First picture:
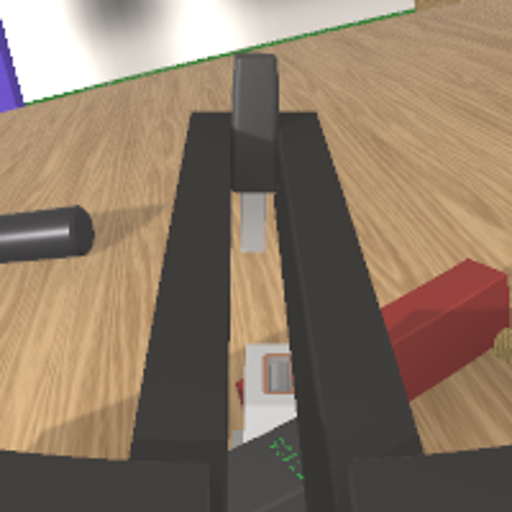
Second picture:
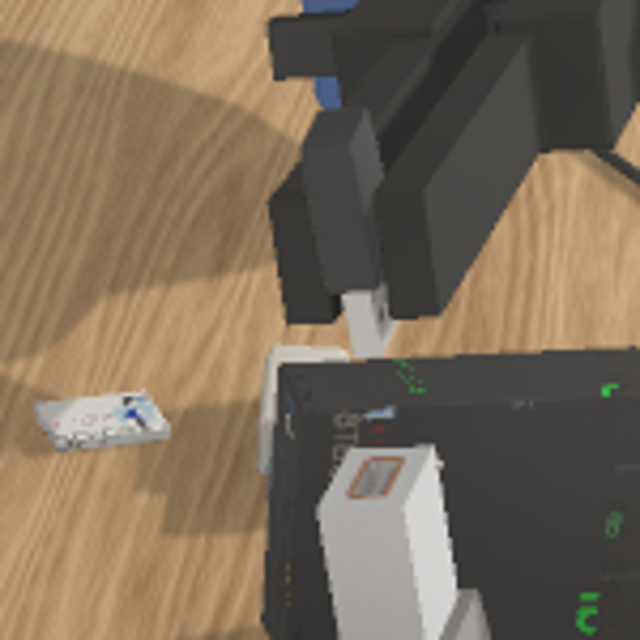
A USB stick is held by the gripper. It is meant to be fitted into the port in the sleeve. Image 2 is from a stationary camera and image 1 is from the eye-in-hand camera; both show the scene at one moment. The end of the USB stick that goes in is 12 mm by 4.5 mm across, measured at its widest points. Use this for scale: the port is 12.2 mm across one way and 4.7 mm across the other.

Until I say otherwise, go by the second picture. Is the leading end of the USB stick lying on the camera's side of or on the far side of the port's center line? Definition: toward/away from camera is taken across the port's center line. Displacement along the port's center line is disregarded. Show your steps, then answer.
The second picture: leading end at (376, 339), port at (376, 477)
The first picture: leading end at (252, 241), port at (279, 373)
Let g be the gap along the axis, d the offset away from the second picture's camera, and s the offset to the right in the second picture
s ≈ 3.6 mm
In the second picture it looks 20.9 mm out along the axis: 0.9 g + 0.43 d = 20.9
In the first picture it looks 25.5 mm out along the axis: 0.81 g - 0.55 d - 0.21 s = 25.5
Solving: g = 27.0 mm, d = -7.9 mm
Answer: Camera's side
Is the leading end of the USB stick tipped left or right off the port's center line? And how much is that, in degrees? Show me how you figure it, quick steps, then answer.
Leading end at (376, 339)
30 mm back along its center line: (341, 165)
If it were straight, that would be at (346, 157)
The difference has a component of 6.4 px left
At about 6.82 px/mm, that's 6.4 / 6.82 = 0.9 mm
Its back end leans asin(0.9 / 30) = 2° that way, so its leading end points right
Answer: Right, 2°
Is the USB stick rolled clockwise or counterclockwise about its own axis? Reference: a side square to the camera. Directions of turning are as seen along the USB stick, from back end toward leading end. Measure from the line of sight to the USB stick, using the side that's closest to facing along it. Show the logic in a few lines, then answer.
Across its leading end, its midline runs from (362, 340) to (391, 338)
Square to the camera, that would run from (361, 342) to (391, 336)
So it's rolled about 17° clockwise
Answer: Clockwise
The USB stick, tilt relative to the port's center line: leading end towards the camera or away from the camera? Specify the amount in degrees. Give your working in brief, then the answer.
If it were straight, the USB stick would be seen about 67° from end-on
It's seen about 62° from end-on
Its back end leans 67 - 62 = 5° towards the camera, so its leading end points away from the camera
Answer: Away, 5°
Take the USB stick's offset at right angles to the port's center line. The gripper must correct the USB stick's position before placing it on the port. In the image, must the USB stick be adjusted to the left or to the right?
To the left
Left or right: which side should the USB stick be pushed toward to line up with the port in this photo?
left
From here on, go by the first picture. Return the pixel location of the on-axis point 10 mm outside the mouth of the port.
(280, 333)
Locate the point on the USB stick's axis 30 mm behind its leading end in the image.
(254, 89)
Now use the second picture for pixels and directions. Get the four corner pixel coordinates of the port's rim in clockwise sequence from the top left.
(370, 460), (399, 459), (381, 494), (352, 495)
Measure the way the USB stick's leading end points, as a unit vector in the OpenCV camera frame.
[0.26, 0.86, 0.44]
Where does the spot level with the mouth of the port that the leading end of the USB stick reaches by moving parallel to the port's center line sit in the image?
(402, 495)
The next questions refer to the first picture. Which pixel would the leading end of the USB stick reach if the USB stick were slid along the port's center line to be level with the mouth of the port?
(250, 354)
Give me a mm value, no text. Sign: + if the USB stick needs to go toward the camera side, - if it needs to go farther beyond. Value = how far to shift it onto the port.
6.5
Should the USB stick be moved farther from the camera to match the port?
No
